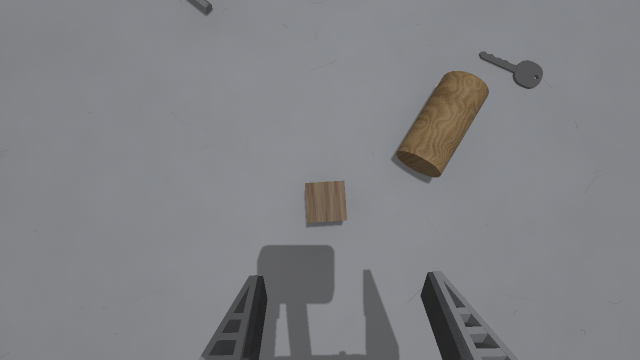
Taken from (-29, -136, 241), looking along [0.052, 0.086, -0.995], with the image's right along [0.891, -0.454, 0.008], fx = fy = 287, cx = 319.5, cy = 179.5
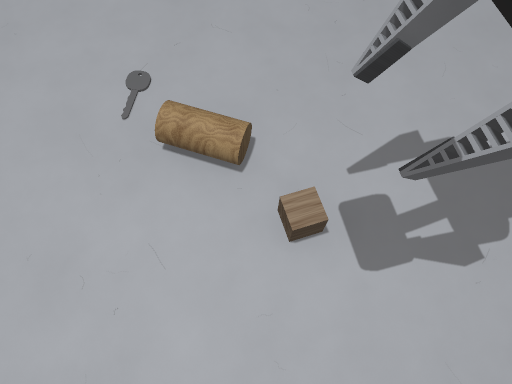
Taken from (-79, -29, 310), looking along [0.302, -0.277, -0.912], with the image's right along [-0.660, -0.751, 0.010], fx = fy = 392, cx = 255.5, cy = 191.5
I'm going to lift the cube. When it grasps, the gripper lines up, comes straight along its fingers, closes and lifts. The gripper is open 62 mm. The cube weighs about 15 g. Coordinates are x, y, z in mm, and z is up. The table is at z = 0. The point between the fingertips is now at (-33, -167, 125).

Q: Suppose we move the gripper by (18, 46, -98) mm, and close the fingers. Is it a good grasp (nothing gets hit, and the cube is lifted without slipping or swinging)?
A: Yes

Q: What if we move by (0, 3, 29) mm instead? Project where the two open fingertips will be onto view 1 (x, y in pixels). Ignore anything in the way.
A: (243, 303) and (453, 298)

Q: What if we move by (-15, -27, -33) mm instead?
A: (274, 332) and (399, 329)
